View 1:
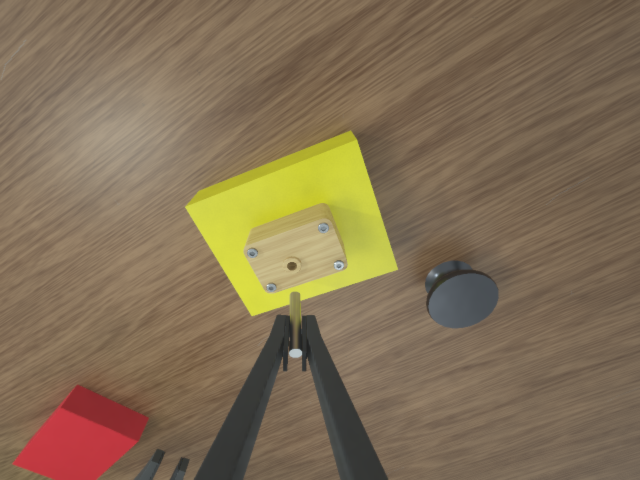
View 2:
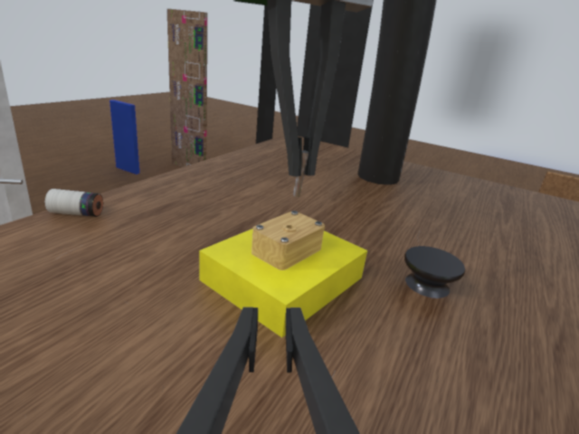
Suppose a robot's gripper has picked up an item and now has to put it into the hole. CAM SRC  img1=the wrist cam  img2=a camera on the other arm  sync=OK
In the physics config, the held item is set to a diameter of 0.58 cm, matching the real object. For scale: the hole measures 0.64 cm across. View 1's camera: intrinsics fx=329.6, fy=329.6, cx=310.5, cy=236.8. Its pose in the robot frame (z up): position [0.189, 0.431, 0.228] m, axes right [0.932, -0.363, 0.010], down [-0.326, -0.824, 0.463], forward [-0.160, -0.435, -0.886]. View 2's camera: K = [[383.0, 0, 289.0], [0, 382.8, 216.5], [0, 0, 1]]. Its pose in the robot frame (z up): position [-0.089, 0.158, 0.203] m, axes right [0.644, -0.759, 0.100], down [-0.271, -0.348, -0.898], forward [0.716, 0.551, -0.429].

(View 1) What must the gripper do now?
Tilt the item's back end 2.5° to the left and 4.1° nearer to the camera, pivoting on its leading end. Shift the item 2.8 mm to the left. Then slide it straight in.
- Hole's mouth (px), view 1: (292, 266)
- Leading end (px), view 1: (295, 295)
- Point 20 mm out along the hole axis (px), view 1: (290, 285)
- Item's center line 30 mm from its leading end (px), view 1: (295, 339)
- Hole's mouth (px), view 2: (289, 226)
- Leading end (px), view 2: (296, 195)
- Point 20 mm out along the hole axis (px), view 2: (292, 205)
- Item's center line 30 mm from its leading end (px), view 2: (303, 161)
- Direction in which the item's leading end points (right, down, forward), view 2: [-0.17, 0.87, 0.47]
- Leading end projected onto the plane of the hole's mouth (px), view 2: (292, 226)
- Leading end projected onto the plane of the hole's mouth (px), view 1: (296, 266)
